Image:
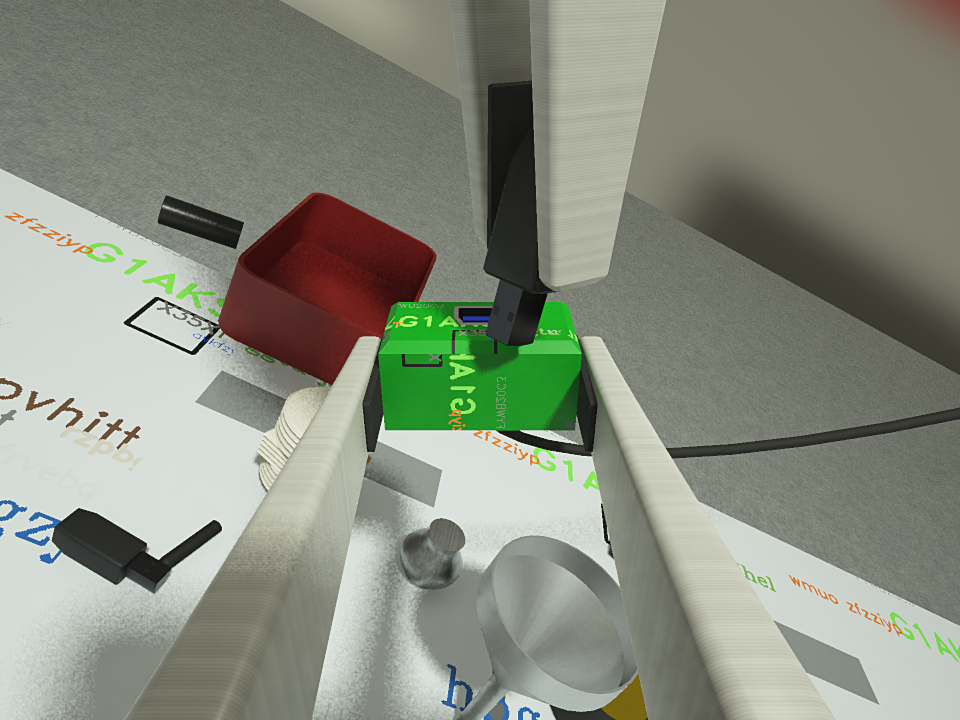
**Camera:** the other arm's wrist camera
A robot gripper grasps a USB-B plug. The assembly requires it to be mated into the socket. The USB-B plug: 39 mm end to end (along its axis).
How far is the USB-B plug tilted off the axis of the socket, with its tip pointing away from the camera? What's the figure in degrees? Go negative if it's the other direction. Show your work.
Tip at (506, 338)
10 mm back along its center line: (519, 291)
If it were straight, that would be at (507, 292)
The difference has a component of 3.1 px further from the camera
At about 2.1 px/mm, that's 3.1 / 2.1 = 1.5 mm
Its back end leans asin(1.5 / 10) = 9° that way, so its tip points nearer to the camera
Final answer: -9
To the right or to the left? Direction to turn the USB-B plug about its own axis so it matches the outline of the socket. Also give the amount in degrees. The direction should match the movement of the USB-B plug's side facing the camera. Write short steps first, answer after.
Across its tip, its midline runs from (491, 330) to (522, 346)
Matched to the socket, that would run from (487, 334) to (526, 343)
So it's rolled about 40° to the left
Final answer: 40° right
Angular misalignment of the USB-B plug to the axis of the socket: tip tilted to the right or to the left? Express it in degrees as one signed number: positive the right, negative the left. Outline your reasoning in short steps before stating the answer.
Tip at (506, 338)
10 mm back along its center line: (519, 291)
If it were straight, that would be at (507, 292)
The difference has a component of 12.5 px to the right
At about 5.2 px/mm, that's 12.5 / 5.2 = 2.4 mm
Its back end leans asin(2.4 / 10) = 14° that way, so its tip points to the left
Final answer: -14
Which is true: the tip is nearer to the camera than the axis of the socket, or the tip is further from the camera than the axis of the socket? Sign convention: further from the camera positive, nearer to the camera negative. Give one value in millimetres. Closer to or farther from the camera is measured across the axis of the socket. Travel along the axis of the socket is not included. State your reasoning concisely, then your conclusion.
Tip at (506, 338), socket at (476, 315)
Gap along the axis ≈ 4.1 mm
Pushed straight in, it lands at (506, 356)
Its miss has a component of 40.7 px nearer to the camera
Scale that way ≈ 2.14 px/mm
Offset = 40.7 / 2.14 = 19.0 mm
Final answer: -19.0
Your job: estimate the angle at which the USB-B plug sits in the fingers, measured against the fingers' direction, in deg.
17
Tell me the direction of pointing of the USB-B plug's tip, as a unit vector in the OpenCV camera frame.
[-0.24, 0.91, 0.35]
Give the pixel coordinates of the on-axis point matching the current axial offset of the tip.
(476, 298)
